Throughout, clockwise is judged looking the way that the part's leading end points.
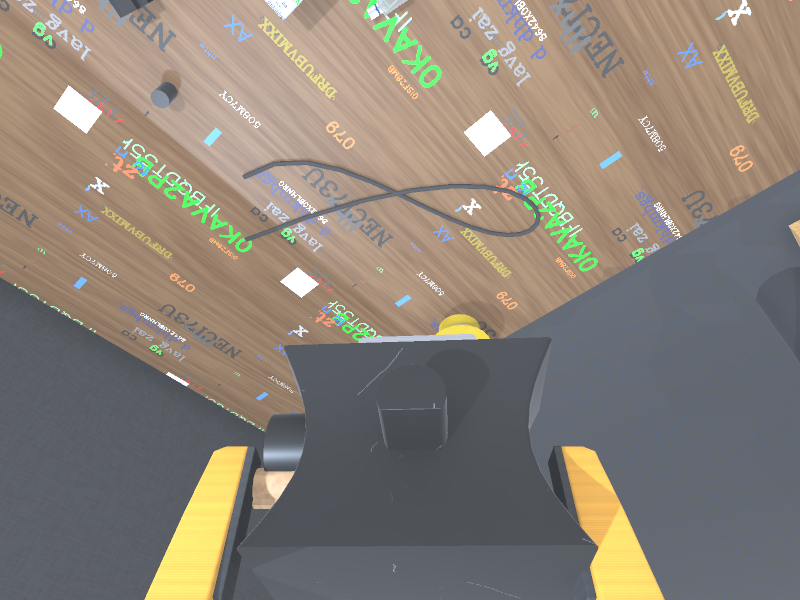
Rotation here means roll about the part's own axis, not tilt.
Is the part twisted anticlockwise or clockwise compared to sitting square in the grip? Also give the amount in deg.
Anticlockwise, 4°
